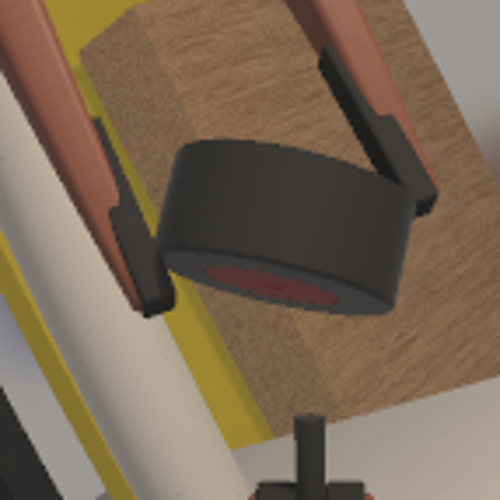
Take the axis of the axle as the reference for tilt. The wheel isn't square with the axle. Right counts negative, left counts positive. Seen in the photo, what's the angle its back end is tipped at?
-13°
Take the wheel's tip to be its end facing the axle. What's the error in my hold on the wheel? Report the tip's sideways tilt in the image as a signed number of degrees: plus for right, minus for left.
-13°
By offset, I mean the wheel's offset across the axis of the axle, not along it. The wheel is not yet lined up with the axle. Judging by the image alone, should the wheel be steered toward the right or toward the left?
Toward the right
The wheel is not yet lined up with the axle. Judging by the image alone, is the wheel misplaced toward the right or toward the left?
Toward the left
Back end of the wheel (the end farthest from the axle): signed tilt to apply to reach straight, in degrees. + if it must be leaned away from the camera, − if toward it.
-17°
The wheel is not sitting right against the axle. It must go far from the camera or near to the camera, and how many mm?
Near to the camera, by 25.5 mm.
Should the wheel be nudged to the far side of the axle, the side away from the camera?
No
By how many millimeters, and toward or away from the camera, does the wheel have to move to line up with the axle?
25.5 mm toward the camera.
